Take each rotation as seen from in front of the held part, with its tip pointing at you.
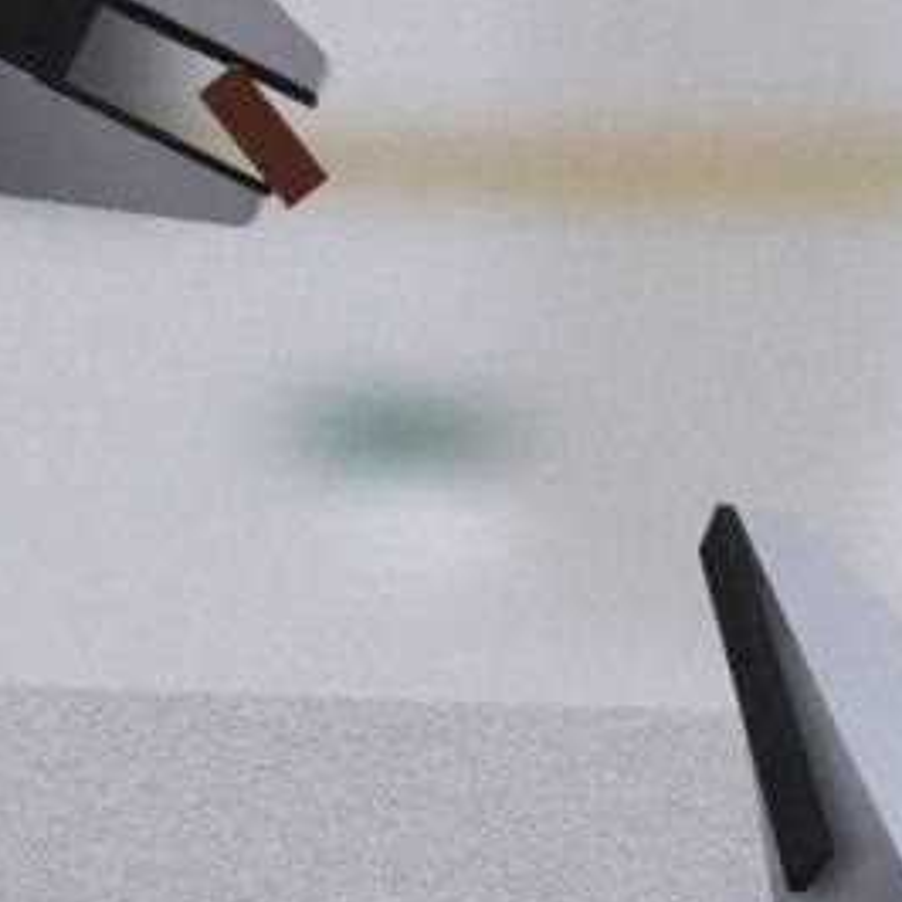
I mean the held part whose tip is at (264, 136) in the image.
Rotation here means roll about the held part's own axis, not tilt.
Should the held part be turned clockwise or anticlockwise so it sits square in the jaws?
anticlockwise
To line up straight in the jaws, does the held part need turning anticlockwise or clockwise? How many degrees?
24.8° anticlockwise
